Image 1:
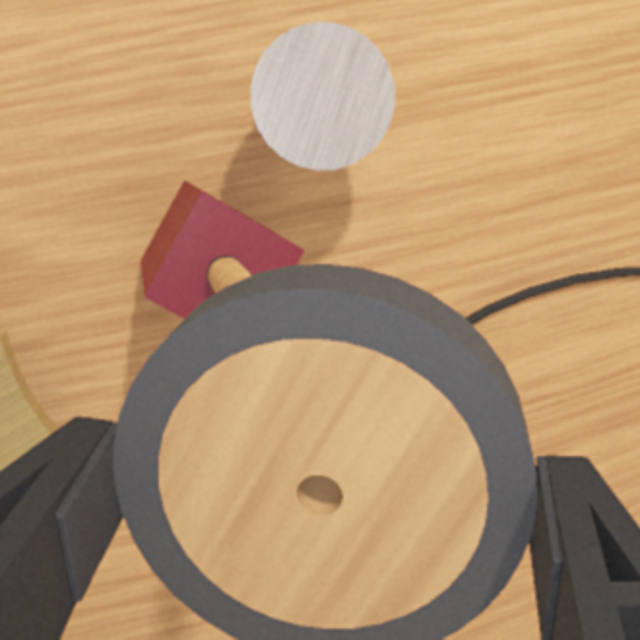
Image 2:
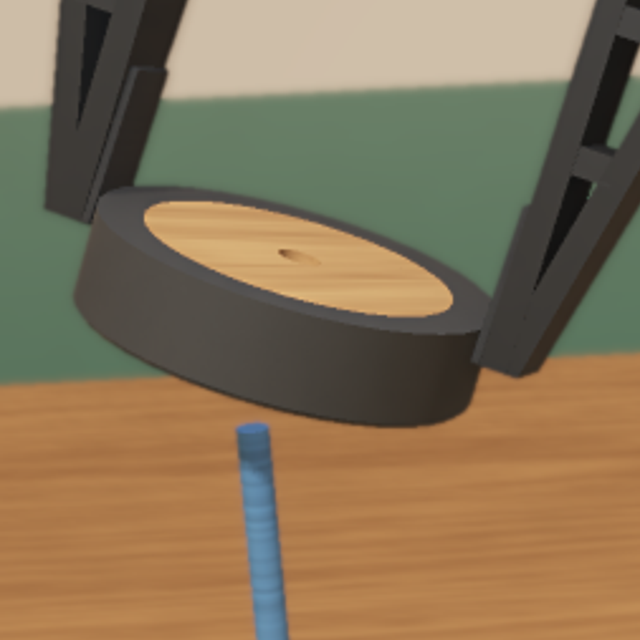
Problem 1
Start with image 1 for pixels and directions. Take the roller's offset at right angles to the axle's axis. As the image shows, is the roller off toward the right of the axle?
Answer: No
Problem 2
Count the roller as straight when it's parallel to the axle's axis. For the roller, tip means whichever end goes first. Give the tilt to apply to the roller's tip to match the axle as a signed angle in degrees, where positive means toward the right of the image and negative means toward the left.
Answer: -19°
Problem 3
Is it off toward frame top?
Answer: No
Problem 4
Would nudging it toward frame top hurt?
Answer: No
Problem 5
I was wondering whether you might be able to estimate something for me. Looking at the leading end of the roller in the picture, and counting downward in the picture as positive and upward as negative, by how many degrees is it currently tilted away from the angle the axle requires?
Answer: -6°
